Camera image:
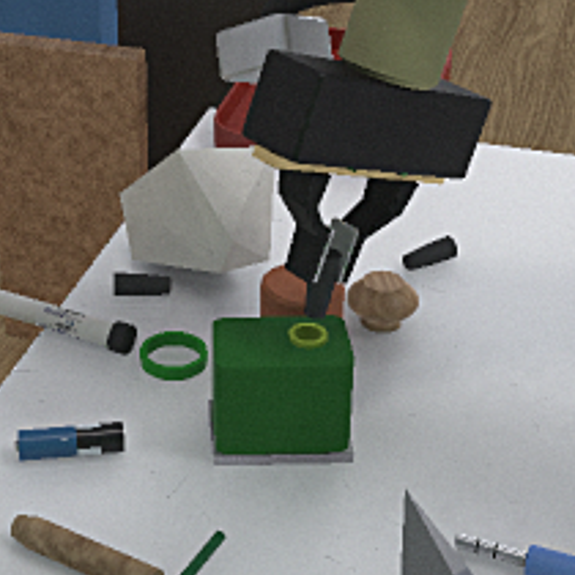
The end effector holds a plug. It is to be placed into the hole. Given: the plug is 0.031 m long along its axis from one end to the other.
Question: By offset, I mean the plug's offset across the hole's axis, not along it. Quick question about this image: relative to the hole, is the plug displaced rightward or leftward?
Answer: It's displaced rightward.
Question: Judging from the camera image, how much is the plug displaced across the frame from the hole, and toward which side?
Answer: 2.6 mm toward the right
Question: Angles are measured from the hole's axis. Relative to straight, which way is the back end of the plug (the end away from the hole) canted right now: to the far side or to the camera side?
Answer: Far side
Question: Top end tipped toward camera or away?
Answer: away
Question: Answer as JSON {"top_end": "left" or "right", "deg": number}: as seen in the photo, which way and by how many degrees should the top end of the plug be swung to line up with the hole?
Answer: {"top_end": "left", "deg": 8.3}
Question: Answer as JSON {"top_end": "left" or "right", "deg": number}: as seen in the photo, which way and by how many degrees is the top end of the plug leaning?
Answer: {"top_end": "right", "deg": 8.3}
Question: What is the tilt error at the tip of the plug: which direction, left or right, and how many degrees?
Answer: Left, 8.3°
